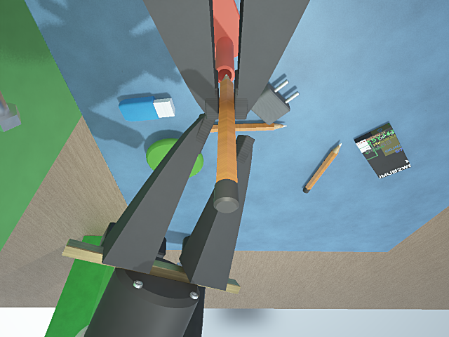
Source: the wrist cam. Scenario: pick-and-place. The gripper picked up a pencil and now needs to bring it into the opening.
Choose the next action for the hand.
Swing the pencil's tail end 3.9 degrees further from the camera, pivoting on its leading end. Move the pencil 1.3 mm to the left and 11.1 mm further from the camera. Then push it straight in.
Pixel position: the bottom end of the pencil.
[226, 75]
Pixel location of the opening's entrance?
[224, 75]
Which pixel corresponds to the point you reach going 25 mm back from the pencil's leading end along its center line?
[226, 93]
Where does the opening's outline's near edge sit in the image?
[224, 68]
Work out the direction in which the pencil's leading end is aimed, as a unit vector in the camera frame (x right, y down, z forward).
[0.00, -0.71, 0.70]
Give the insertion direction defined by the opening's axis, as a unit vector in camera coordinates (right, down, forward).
[0.00, -0.76, 0.65]
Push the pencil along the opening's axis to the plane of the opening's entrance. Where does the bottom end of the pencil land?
[226, 61]
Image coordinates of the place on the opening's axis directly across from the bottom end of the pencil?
[224, 89]
